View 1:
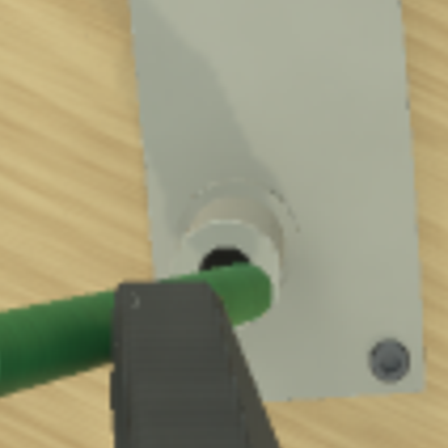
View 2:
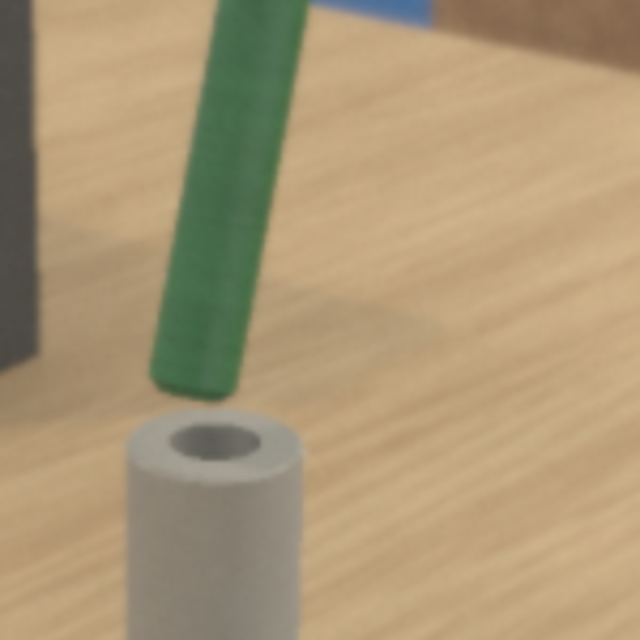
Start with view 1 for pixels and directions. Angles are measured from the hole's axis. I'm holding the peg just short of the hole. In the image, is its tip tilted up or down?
Down
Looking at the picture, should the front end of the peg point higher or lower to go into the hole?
higher
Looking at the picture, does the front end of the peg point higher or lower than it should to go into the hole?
lower
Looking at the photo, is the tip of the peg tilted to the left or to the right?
To the right.
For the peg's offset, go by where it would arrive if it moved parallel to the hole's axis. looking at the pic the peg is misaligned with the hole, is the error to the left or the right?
to the right
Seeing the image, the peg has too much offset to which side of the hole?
The right
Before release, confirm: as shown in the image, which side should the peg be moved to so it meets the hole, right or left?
Left
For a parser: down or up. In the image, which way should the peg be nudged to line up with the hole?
up
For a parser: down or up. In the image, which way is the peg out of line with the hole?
down
